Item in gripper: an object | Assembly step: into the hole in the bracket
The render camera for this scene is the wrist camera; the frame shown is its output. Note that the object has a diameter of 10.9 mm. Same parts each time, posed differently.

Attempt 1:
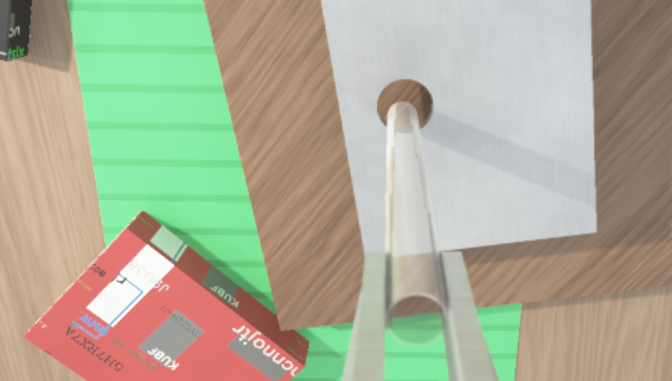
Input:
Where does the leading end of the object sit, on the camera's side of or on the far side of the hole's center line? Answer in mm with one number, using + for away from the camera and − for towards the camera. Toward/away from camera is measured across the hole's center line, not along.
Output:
+2.6
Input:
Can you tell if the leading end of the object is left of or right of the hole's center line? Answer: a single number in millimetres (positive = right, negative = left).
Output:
-1.2
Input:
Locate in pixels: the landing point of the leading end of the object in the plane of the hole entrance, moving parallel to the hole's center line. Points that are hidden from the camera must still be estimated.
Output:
[402, 113]

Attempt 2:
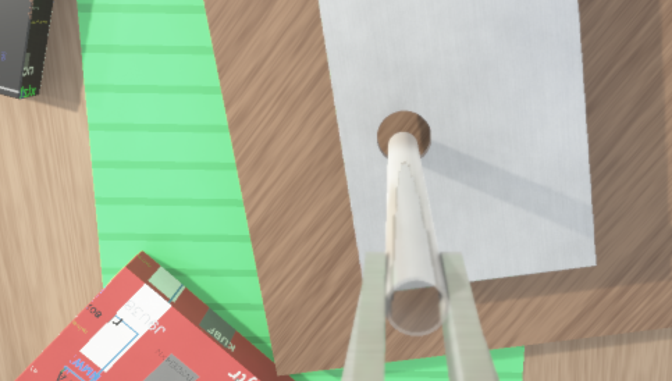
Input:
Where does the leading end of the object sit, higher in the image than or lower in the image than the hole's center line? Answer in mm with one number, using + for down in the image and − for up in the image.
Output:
+2.1
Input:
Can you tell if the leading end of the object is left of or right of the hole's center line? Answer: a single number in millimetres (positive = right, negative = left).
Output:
-0.6
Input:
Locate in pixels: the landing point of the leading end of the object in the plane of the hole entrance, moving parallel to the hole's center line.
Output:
[402, 143]

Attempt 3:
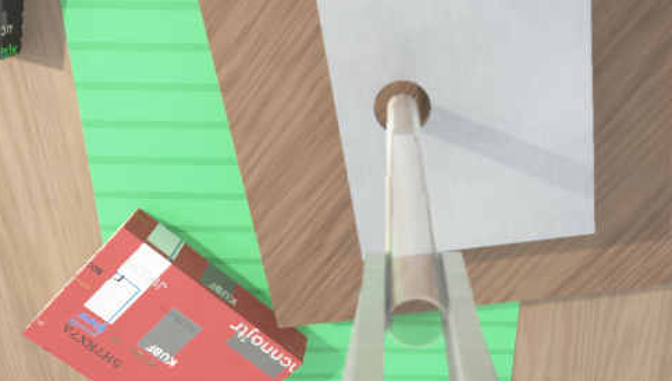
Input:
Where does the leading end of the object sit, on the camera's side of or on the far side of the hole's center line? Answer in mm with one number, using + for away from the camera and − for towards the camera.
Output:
0.0
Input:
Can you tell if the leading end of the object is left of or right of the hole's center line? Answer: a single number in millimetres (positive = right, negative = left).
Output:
0.0
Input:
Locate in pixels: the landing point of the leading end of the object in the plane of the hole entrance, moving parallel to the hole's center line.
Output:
[402, 108]

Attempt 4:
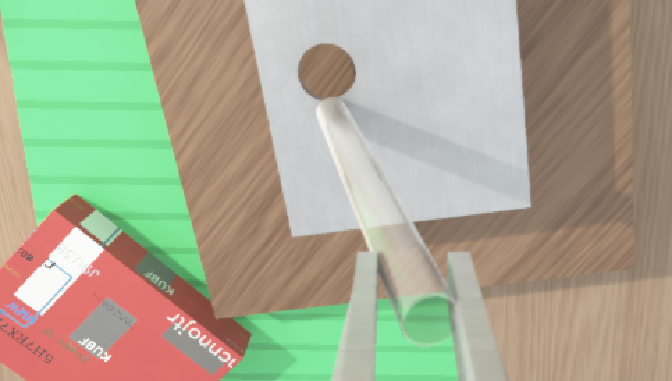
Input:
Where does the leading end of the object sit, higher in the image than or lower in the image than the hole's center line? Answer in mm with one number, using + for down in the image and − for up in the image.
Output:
+13.6
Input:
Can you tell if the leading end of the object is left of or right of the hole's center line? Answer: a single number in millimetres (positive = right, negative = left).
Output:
+1.6
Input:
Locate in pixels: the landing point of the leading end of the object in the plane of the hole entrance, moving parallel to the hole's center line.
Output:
[332, 110]

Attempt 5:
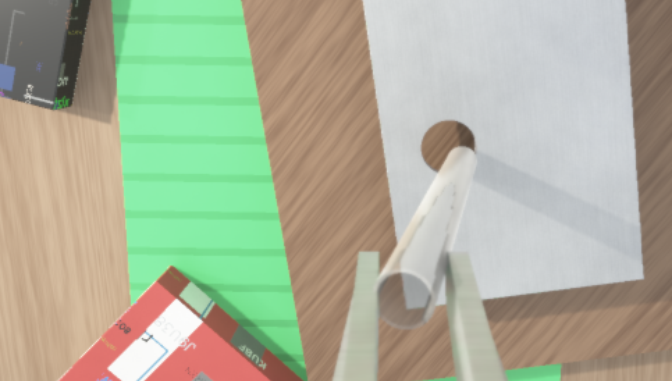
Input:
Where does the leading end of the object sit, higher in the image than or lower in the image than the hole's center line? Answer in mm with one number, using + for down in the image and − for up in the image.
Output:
+4.4
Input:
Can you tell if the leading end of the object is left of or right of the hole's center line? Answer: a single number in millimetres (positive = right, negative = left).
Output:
+4.6
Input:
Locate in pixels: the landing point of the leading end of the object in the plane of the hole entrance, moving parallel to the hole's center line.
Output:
[461, 159]

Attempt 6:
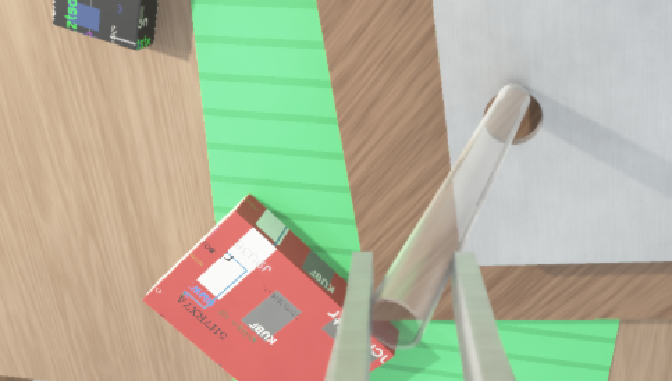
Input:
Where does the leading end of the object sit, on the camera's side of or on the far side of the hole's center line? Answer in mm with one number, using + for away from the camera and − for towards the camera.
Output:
-7.7
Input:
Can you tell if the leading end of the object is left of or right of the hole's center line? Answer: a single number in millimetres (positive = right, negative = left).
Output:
+0.9
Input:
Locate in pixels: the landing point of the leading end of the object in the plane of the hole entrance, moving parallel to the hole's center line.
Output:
[513, 96]

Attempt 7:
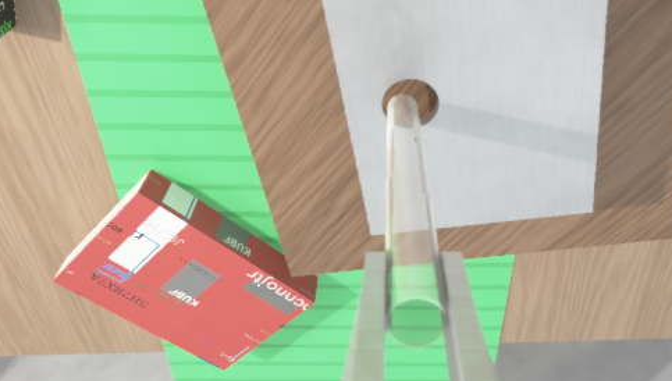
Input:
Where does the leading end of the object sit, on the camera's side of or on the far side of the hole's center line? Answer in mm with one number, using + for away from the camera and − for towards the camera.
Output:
+0.7
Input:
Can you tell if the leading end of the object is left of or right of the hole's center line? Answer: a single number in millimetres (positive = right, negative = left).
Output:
-3.0
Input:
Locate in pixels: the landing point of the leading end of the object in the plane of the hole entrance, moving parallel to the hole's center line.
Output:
[402, 106]

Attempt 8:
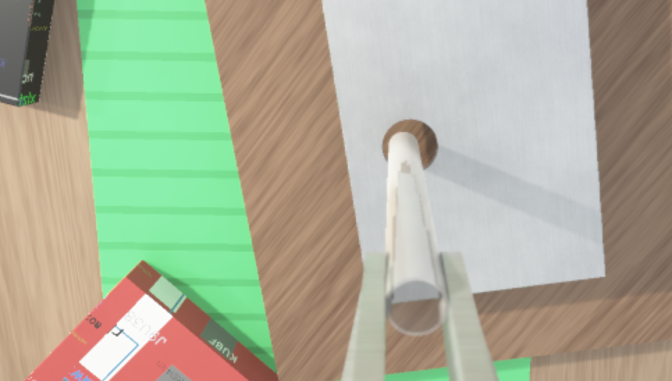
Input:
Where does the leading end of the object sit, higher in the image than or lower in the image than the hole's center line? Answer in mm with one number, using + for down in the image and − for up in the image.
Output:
-0.3
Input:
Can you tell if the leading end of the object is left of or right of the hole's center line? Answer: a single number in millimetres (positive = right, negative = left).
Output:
-2.5
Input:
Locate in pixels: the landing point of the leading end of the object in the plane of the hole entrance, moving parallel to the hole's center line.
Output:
[403, 145]
